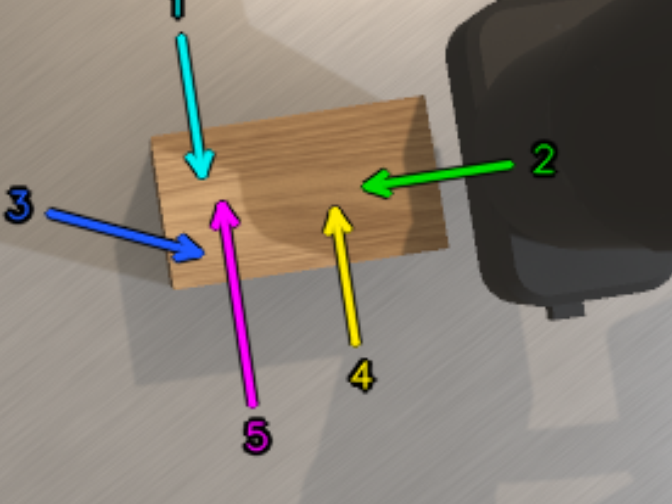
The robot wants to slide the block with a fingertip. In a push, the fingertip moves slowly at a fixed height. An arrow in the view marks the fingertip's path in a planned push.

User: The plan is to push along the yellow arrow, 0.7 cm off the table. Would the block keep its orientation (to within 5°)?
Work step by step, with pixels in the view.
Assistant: The push goes from (355, 343) to (334, 211).
In the view, it goes mostly up.
The center of mass is at (289, 196). Projected to the push's height, it's at (282, 199).
The push's line passes right of the center of mass.
Pushing up, right of the center of mass, turns it counterclockwise.
Answer: No.
